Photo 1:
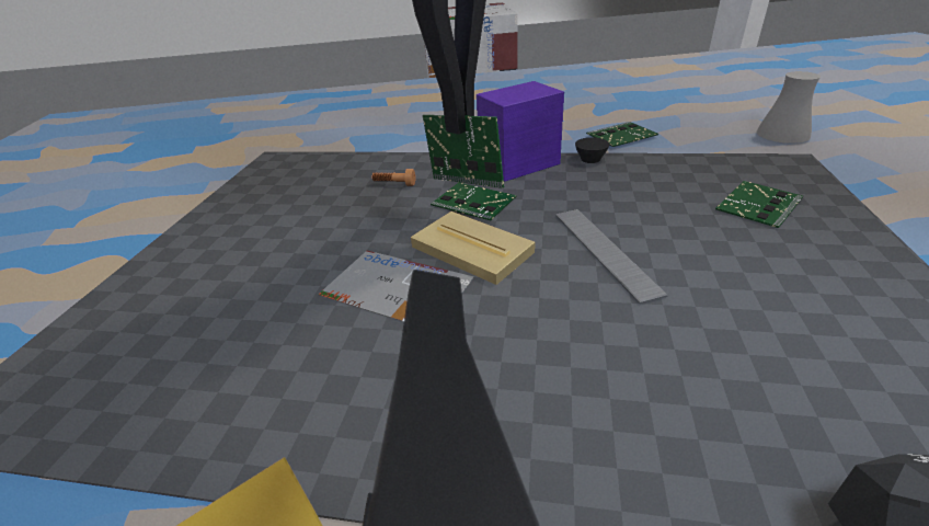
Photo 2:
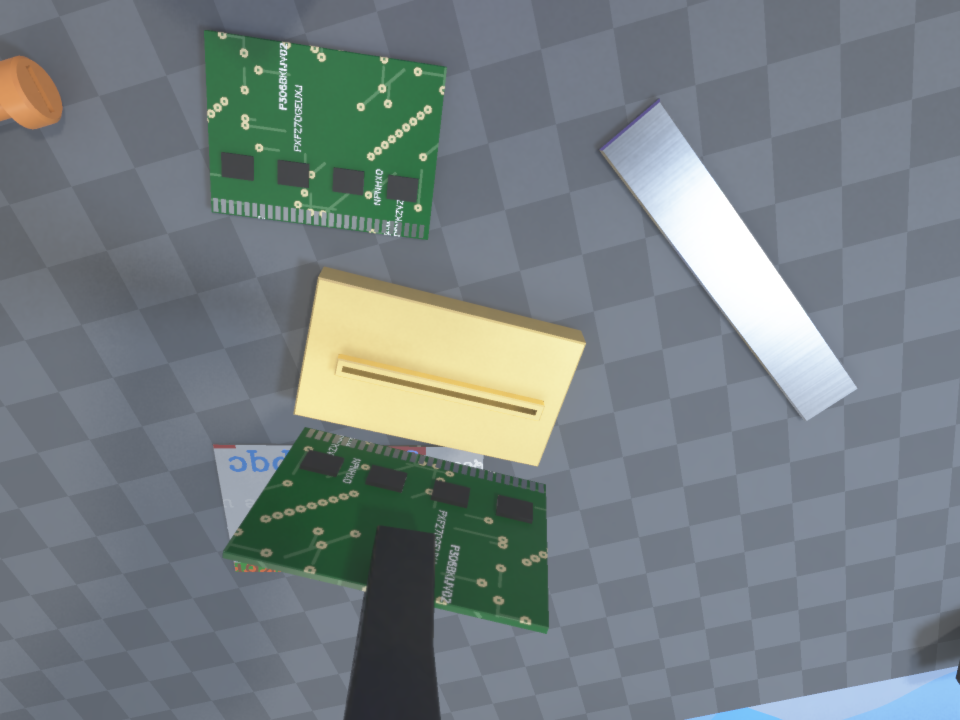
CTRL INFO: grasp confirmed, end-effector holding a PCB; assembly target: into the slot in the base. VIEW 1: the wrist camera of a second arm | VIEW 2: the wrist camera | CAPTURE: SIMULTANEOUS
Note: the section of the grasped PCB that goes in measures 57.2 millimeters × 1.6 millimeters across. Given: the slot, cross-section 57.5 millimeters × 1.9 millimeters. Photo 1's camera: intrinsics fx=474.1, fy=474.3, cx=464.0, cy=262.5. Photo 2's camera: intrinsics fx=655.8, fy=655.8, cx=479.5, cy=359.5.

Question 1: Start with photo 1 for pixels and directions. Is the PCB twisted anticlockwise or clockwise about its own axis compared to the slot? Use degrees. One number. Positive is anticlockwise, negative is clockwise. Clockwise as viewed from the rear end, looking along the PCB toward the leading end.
3

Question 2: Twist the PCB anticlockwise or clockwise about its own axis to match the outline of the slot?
clockwise

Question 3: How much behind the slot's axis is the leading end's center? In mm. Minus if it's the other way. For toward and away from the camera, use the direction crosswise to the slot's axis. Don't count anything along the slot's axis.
5.2

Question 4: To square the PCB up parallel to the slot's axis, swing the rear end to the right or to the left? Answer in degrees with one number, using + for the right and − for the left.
4

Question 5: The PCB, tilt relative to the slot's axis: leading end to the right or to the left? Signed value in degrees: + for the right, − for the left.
4

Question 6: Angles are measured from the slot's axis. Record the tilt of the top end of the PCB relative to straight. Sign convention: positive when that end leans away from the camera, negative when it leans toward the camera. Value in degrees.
6°

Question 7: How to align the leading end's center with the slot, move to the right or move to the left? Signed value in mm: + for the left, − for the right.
-0.7

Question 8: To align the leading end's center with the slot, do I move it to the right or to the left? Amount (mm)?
right, 0.7 mm
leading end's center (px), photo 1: (467, 183)
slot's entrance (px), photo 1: (471, 237)
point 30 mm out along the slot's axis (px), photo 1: (469, 198)
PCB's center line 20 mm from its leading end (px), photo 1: (462, 153)
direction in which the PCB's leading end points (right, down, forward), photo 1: [0.14, 0.86, 0.49]
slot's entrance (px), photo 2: (441, 391)
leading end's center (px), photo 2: (425, 458)
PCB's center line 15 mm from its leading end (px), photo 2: (414, 496)
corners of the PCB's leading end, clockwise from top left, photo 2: (308, 427), (542, 483), (540, 488), (307, 433)
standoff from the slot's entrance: 38.7 mm
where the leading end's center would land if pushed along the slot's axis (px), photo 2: (430, 378)
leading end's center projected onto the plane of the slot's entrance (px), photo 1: (470, 233)

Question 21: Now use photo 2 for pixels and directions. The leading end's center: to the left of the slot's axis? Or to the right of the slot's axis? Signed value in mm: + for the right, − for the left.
-3.2

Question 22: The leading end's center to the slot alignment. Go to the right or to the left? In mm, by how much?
right, 3.2 mm
